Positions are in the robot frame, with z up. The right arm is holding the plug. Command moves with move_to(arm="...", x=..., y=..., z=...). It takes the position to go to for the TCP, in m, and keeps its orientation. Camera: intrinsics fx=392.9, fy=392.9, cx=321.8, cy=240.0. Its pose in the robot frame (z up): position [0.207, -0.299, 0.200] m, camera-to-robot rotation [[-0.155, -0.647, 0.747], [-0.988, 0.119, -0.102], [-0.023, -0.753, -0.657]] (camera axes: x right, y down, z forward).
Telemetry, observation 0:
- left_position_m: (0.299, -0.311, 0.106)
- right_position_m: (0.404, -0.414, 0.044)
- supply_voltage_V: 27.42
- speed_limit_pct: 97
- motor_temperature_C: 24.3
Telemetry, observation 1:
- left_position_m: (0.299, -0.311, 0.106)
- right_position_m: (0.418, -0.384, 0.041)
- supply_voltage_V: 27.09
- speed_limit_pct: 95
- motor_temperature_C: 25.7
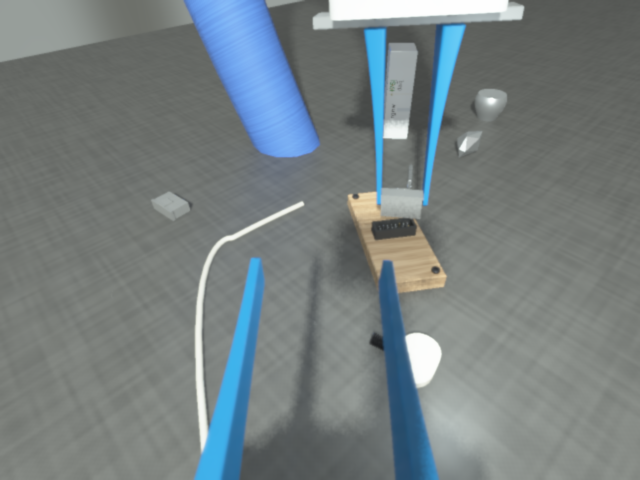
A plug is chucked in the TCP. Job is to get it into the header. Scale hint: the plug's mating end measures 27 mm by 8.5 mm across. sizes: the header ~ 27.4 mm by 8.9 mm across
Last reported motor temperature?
25.7 C

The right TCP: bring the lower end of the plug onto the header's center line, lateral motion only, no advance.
move_to(arm="right", x=0.422, y=-0.382, z=0.041)
